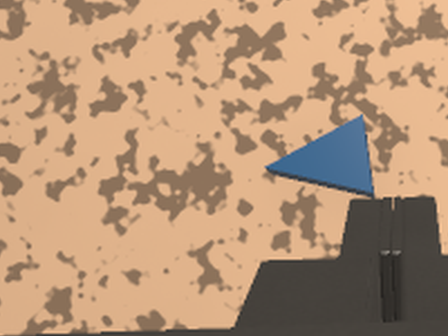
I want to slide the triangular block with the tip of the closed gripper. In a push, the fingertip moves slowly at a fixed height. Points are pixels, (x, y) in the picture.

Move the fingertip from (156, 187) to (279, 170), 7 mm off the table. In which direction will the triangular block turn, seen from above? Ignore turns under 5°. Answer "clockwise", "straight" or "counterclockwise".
straight
